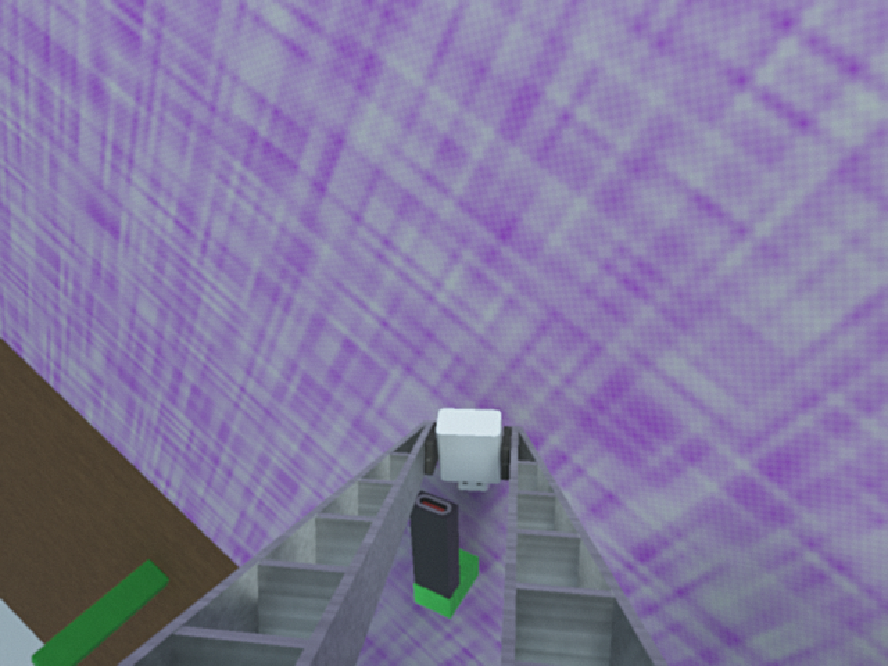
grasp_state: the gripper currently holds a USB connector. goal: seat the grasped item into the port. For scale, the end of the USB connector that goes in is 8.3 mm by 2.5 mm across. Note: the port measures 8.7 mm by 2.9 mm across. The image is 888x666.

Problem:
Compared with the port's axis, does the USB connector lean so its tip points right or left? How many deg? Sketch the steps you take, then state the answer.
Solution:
Tip at [473, 487]
20 mm back along its center line: [469, 436]
If it were straight, that would be at [472, 425]
The difference has a component of 3.7 px left
At about 4.09 px/mm, that's 3.7 / 4.09 = 0.9 mm
Its rear end leans asin(0.9 / 20) = 3° that way, so its tip points right
Answer: 3° right
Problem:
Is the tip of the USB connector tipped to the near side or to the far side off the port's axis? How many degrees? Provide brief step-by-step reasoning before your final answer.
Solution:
Tip at [473, 487]
20 mm back along its center line: [469, 436]
If it were straight, that would be at [472, 425]
The difference has a component of 9.5 px to the near side
At about 2.55 px/mm, that's 9.5 / 2.55 = 3.7 mm
Its rear end leans asin(3.7 / 20) = 11° that way, so its tip points to the far side
Answer: 11° to the far side
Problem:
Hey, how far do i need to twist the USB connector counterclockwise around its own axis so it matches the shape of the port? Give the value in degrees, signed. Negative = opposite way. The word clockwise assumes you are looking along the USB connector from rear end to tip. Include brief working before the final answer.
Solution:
Across its tip, its midline runs from [457, 486] to [488, 487]
Matched to the port, that would run from [459, 481] to [487, 492]
So it's rolled about 23° counterclockwise
Answer: -23
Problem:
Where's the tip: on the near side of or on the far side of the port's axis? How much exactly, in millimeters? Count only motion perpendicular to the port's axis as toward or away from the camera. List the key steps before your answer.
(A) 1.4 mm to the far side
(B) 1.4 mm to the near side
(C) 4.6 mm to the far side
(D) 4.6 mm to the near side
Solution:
Tip at [473, 487], port at [433, 504]
Gap along the axis ≈ 10.3 mm
Pushed straight in, it lands at [473, 515]
Its miss has a component of 12.3 px to the near side
Scale that way ≈ 2.67 px/mm
Offset = 12.3 / 2.67 = 4.6 mm
Answer: D
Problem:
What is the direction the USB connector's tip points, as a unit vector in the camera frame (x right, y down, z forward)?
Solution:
[0.07, 0.77, 0.64]
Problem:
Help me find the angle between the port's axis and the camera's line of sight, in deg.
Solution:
46
